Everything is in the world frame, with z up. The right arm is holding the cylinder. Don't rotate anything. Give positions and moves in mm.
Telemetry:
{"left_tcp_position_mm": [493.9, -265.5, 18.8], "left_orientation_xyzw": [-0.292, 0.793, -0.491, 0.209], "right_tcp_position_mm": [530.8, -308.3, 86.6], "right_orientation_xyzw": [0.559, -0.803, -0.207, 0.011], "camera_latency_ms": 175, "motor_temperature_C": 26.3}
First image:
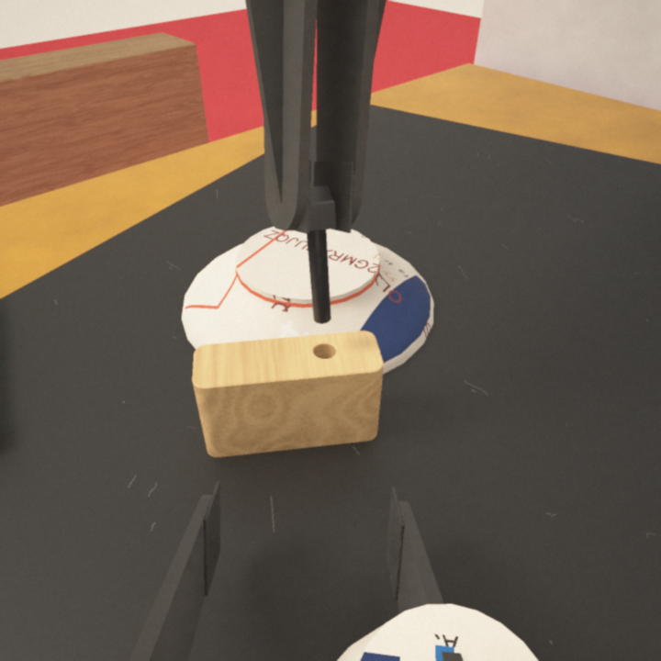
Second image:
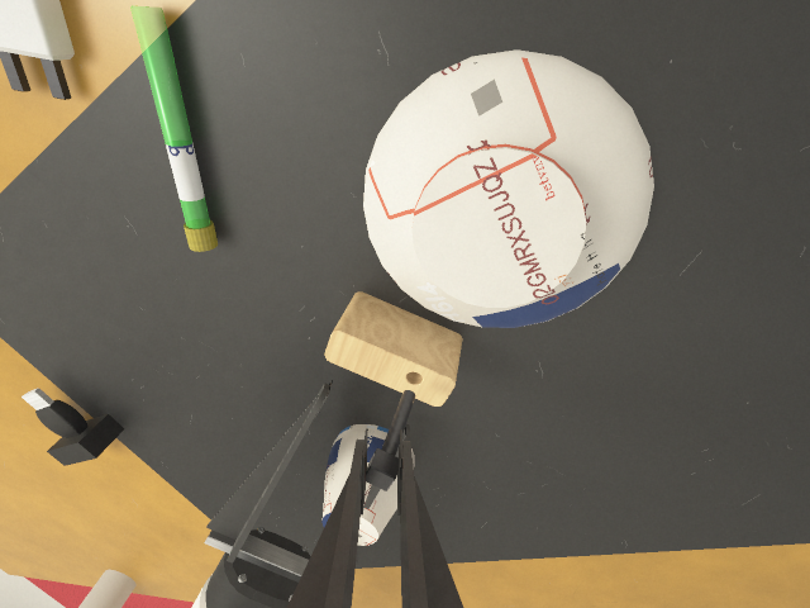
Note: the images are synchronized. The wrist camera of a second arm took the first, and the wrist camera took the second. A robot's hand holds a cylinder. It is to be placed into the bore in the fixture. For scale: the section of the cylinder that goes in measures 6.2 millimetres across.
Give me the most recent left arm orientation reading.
[-0.292, 0.793, -0.491, 0.209]

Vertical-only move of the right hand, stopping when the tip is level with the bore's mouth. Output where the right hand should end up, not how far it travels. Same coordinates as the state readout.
[530.8, -308.3, 73.2]
